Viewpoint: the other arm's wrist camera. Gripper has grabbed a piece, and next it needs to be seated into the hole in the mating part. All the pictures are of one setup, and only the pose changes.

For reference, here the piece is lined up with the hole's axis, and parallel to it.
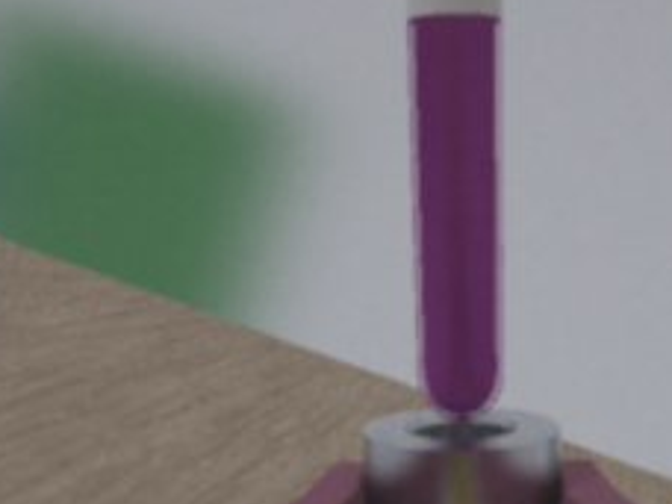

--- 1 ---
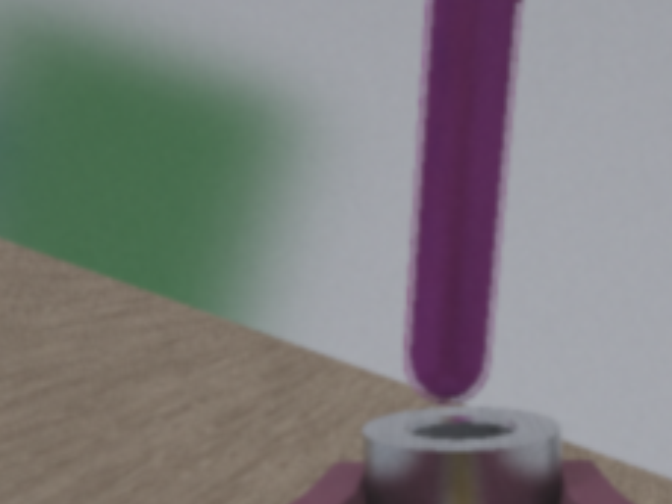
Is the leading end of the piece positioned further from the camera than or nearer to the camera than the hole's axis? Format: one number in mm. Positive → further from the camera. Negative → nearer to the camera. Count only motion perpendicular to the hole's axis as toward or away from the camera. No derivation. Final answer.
-2
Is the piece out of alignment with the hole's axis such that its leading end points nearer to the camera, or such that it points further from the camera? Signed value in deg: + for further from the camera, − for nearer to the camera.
0.9
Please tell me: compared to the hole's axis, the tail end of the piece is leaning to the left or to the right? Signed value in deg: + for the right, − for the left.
5.5
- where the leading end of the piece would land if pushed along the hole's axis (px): x=444, y=430
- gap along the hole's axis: 4 mm

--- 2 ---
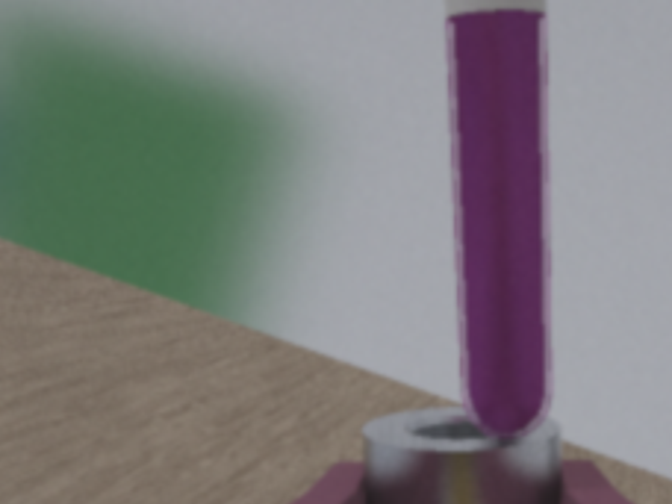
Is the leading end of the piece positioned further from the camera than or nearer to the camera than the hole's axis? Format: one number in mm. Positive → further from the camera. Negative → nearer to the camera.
-8
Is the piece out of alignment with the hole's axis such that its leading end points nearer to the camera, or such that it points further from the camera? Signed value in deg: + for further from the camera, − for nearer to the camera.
0.6
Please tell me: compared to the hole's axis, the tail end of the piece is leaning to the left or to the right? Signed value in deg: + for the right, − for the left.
-1.4
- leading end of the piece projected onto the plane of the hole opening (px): x=508, y=438
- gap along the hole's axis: 0 mm
